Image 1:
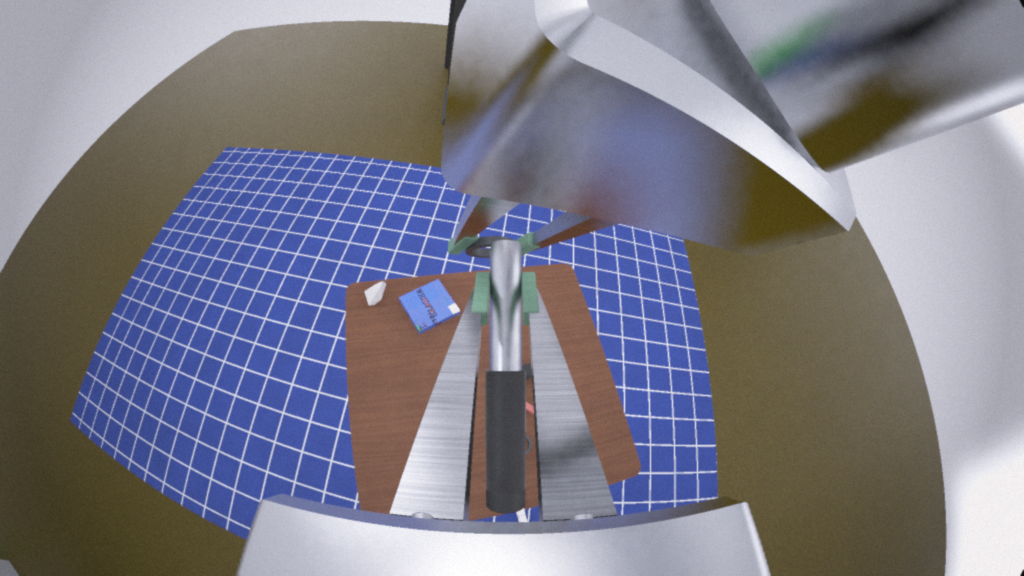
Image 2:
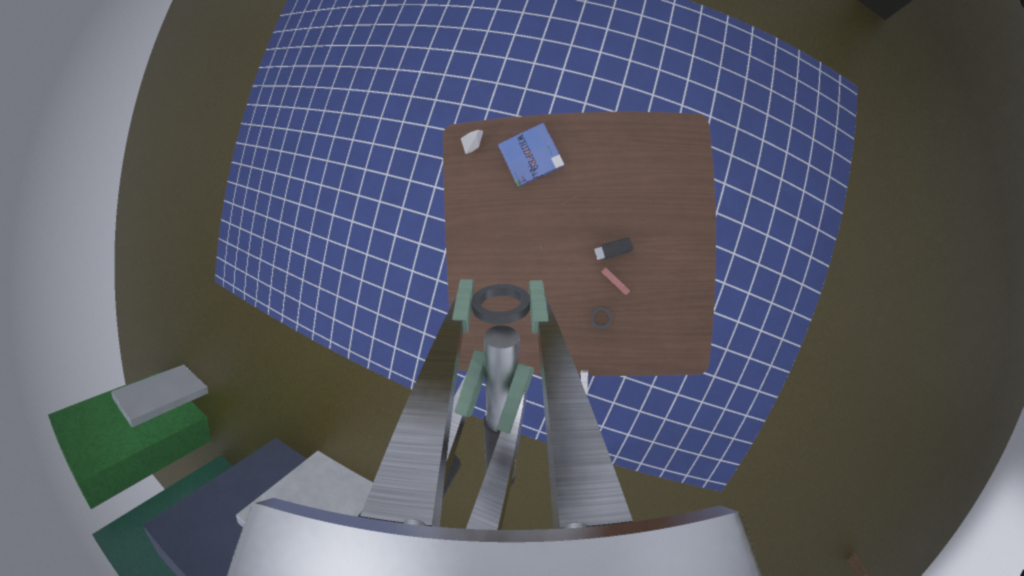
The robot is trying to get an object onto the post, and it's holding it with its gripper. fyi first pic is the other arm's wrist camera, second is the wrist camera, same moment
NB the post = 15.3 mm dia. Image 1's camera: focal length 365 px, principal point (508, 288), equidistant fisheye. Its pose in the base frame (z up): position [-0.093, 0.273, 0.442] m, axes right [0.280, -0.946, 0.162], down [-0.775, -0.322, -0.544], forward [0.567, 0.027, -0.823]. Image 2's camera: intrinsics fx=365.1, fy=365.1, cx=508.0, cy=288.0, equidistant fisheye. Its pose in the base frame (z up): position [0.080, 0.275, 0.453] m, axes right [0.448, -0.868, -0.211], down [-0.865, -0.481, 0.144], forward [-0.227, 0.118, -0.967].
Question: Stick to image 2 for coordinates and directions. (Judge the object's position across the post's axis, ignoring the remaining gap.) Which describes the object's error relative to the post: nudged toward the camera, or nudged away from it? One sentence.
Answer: It's nudged away from the camera.

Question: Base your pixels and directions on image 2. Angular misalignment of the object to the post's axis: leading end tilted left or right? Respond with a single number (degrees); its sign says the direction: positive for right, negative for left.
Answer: 3

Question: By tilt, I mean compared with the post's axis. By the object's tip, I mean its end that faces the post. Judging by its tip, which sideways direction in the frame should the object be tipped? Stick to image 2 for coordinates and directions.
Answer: Left
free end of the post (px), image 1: (505, 244)
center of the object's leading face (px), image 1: (490, 251)
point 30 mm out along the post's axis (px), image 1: (505, 189)
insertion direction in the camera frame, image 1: [0.00, 0.99, -0.16]
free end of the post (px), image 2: (501, 336)
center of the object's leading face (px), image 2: (501, 307)
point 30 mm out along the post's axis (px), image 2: (502, 276)
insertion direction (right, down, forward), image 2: [-0.02, 0.84, 0.55]
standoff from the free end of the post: 1.1 mm
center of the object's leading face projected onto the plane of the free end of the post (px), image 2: (501, 309)
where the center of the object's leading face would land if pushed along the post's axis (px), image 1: (490, 253)
